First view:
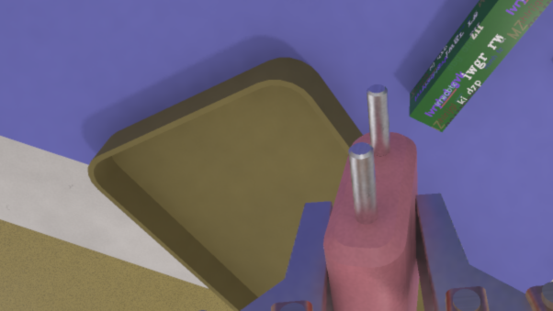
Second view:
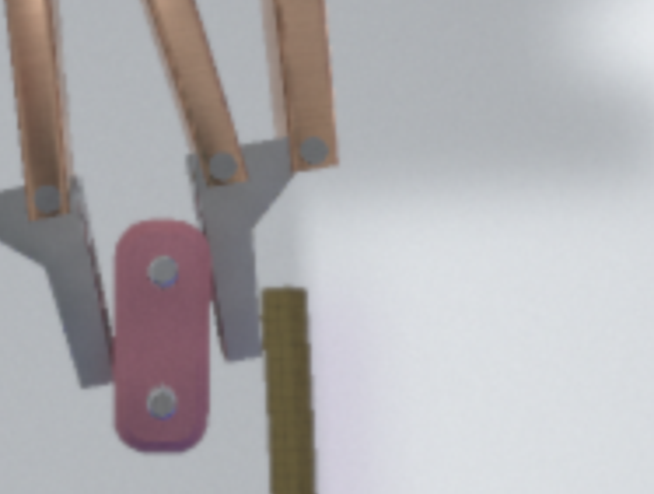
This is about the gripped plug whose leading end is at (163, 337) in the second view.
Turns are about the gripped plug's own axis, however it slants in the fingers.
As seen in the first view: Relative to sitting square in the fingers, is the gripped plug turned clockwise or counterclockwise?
clockwise
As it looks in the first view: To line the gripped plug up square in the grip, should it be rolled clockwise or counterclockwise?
counterclockwise
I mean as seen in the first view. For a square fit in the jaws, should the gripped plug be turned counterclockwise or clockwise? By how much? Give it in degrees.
11° counterclockwise
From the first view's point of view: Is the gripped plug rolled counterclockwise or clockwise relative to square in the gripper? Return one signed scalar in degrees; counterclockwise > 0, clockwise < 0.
-11
